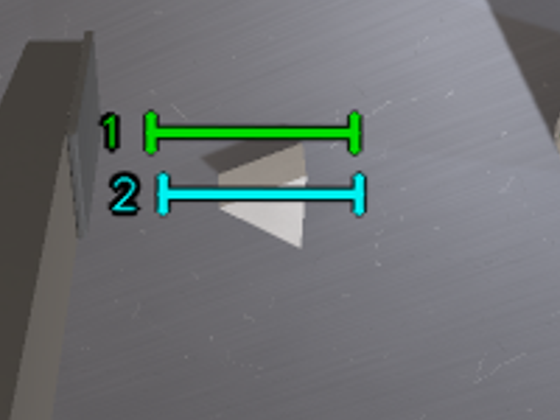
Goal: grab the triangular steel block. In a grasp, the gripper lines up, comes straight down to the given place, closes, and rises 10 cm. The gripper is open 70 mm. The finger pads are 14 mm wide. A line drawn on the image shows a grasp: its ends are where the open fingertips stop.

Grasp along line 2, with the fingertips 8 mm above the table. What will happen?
It's held firmly, and lifts cleanly.
